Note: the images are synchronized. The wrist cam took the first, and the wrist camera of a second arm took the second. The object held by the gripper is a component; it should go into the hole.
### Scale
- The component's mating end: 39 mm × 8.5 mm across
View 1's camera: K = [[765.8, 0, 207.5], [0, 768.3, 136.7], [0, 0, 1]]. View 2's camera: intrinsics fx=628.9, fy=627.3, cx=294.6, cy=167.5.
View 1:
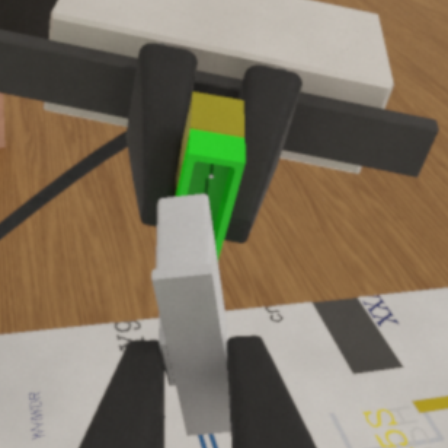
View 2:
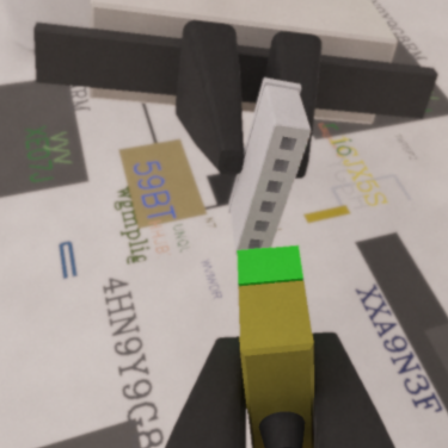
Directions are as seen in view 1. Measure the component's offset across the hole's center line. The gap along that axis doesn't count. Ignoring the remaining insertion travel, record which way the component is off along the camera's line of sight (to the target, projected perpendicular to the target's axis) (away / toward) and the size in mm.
Toward, 13 mm

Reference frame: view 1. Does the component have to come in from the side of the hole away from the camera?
No

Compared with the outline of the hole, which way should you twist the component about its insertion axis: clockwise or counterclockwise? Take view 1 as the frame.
Twist it clockwise.

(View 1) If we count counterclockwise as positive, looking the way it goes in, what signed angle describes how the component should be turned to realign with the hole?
-17°

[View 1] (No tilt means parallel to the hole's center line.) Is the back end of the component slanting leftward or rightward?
It slants rightward.

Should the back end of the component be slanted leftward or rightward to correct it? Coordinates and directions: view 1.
It should be slanted leftward.

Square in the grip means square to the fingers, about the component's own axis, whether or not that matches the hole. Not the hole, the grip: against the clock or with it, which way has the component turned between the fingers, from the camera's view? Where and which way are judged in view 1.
against

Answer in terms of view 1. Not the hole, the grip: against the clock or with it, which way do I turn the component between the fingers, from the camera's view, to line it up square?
with

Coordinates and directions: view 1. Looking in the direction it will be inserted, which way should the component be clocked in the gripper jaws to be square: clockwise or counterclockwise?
Clockwise
